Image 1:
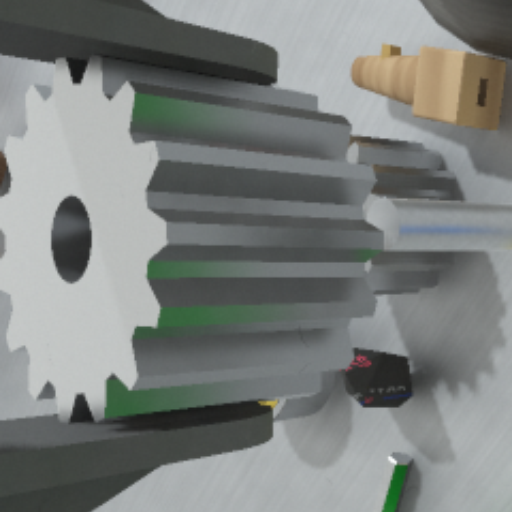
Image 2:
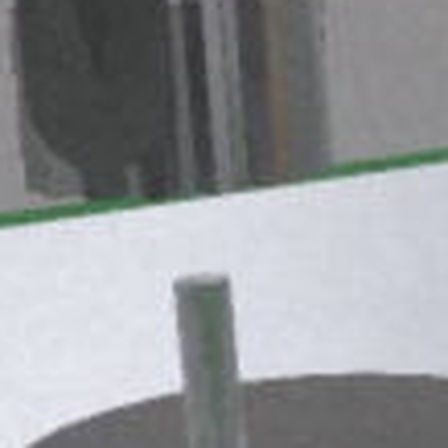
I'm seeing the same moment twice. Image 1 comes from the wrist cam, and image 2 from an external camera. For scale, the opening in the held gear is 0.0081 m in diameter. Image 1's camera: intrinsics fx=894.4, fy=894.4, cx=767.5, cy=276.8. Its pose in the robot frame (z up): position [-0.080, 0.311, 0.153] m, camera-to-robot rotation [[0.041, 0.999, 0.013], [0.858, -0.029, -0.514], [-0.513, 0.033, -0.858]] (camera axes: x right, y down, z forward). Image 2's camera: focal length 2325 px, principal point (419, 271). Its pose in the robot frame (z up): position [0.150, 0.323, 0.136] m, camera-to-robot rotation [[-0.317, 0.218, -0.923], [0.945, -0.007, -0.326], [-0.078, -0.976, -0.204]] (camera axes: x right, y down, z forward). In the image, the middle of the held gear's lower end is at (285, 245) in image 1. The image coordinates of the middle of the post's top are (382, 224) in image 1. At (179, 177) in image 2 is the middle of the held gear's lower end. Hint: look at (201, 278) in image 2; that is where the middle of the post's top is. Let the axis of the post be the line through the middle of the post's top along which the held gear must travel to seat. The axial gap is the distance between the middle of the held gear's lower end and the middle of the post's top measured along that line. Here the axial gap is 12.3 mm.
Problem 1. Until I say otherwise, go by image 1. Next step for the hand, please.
Shift the held gear 0.25 cm toward the top of the picture. Then guide it straight on.
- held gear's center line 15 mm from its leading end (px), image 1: (136, 241)
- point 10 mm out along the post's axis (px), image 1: (305, 222)
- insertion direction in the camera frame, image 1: [0.51, -0.03, 0.86]
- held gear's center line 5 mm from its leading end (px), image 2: (175, 132)
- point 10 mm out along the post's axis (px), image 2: (192, 192)
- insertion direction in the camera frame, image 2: [0.08, 0.98, 0.20]
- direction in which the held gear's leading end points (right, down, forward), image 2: [0.07, 0.98, 0.18]
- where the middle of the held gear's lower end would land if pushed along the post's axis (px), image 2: (190, 283)
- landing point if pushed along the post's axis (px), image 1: (382, 245)
